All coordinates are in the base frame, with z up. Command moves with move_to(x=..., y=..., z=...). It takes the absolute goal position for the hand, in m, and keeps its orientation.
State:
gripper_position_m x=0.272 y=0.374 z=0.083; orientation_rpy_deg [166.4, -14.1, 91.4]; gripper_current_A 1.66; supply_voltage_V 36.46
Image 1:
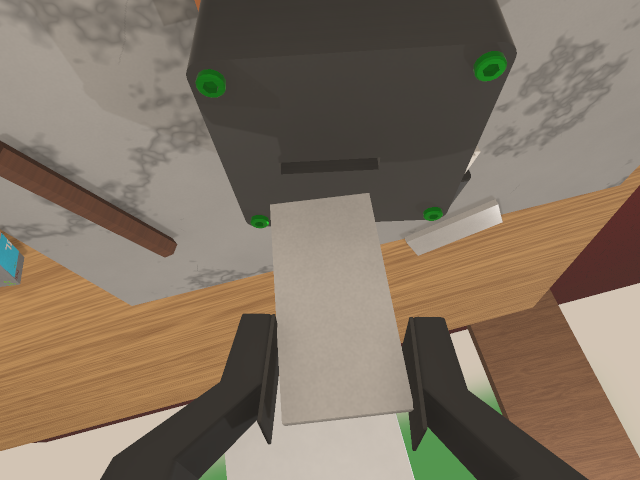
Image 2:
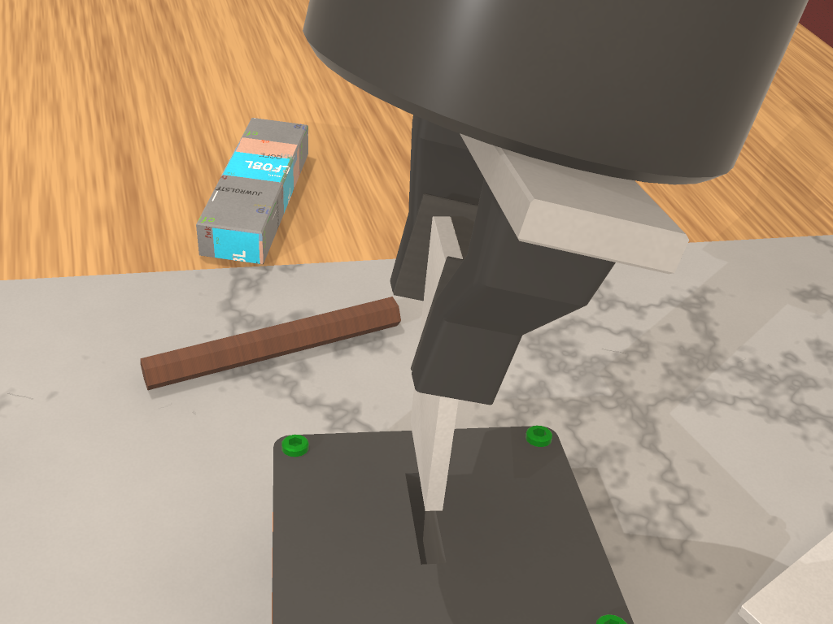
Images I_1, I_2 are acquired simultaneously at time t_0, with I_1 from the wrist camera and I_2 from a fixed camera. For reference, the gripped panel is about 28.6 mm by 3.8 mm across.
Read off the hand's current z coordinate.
0.083
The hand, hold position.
move_to(x=0.272, y=0.374, z=0.083)
